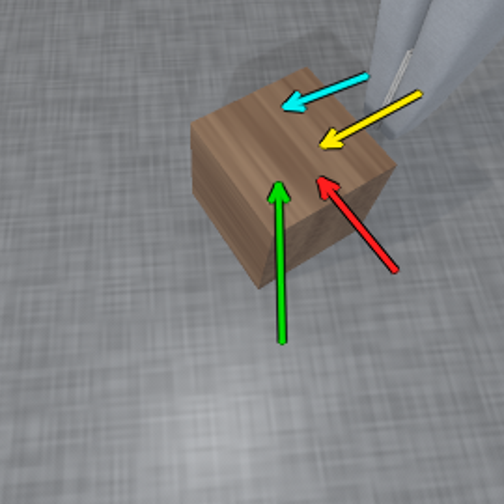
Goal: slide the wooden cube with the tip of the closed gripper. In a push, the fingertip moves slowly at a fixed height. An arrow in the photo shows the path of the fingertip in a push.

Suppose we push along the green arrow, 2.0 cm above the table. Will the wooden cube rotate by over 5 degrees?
Yes
